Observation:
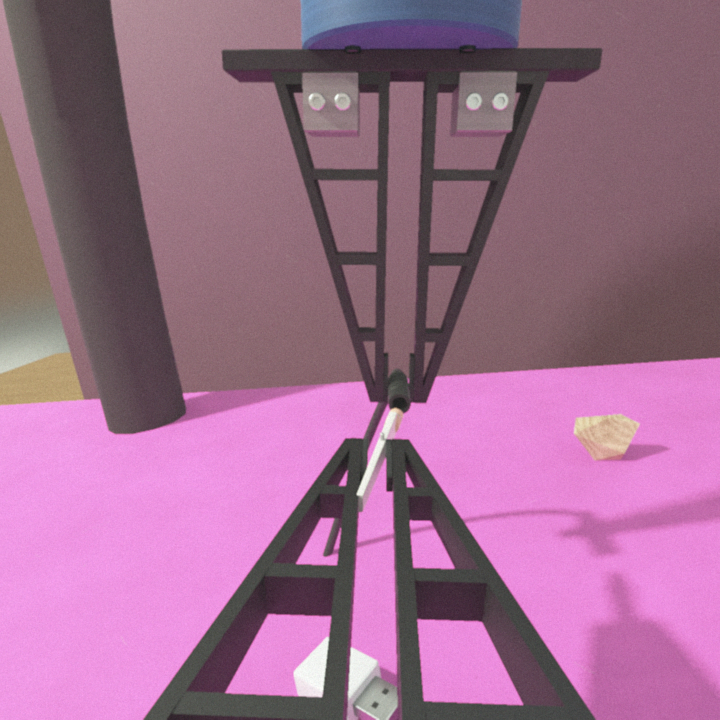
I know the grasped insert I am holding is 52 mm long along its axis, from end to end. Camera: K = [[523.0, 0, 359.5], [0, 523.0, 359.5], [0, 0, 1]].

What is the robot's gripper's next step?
Tilt the grasped insert's back end 11° to the right, pivoting on its tip. Shift the grasped insert 1.4 mm to the right. Then slide it straight in.
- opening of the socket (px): (399, 404)
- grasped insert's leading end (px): (396, 414)
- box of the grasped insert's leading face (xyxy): [389, 408, 403, 421]
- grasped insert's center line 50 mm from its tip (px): (361, 498)
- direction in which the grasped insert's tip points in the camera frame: [0.24, -0.32, 0.92]
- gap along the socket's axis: 9.6 mm
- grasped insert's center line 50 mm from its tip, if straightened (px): (401, 501)
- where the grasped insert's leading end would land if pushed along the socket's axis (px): (395, 403)
